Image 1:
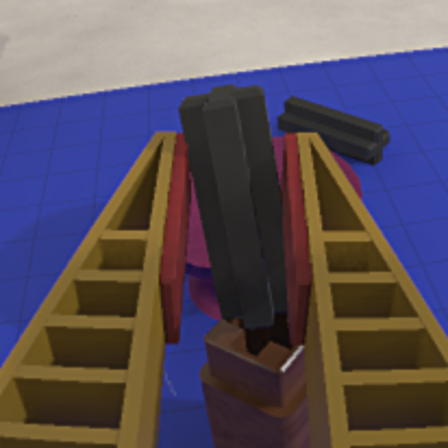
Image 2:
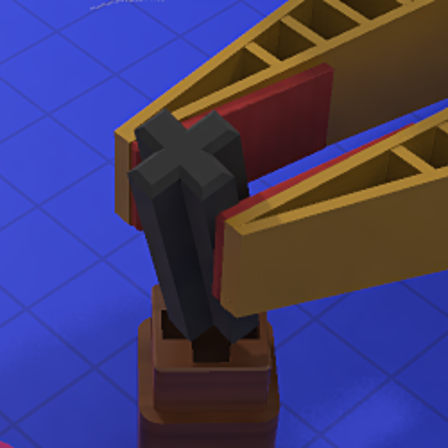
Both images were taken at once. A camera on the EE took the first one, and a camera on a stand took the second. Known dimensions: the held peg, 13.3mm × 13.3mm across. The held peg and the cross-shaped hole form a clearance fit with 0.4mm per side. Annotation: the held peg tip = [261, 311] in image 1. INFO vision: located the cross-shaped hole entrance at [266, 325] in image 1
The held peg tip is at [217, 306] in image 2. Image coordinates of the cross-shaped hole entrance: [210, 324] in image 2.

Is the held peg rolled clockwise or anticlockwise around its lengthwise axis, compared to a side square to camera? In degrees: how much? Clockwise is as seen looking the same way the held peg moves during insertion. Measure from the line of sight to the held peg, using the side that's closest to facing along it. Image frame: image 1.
clockwise, 6°
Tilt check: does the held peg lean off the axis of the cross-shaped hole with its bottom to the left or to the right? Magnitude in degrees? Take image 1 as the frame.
right, 4°
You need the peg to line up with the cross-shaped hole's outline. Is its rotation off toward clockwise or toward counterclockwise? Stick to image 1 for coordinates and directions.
It's off toward counterclockwise.
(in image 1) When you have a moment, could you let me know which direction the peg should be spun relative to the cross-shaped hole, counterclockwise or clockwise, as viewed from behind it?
Clockwise
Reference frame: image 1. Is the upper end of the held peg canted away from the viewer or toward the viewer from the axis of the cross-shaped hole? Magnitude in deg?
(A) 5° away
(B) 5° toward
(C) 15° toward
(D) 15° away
D
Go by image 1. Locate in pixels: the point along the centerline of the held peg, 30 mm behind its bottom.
[230, 147]
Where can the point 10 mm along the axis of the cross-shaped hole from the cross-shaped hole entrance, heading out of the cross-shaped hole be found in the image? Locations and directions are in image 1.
[262, 284]
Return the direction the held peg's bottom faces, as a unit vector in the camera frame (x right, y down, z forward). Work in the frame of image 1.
[0.17, 0.94, 0.28]
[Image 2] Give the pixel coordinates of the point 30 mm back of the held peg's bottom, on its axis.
[191, 190]
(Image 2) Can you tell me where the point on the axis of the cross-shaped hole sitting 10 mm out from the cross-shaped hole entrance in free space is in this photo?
[213, 277]
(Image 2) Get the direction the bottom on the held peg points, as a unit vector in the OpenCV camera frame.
[0.12, 0.40, 0.91]
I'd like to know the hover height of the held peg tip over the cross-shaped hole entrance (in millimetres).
4.2 mm
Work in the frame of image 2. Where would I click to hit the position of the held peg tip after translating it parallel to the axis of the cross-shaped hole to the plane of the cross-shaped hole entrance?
[216, 325]
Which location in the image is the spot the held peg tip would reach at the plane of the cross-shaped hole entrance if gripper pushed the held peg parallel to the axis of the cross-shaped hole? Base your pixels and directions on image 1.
[262, 328]
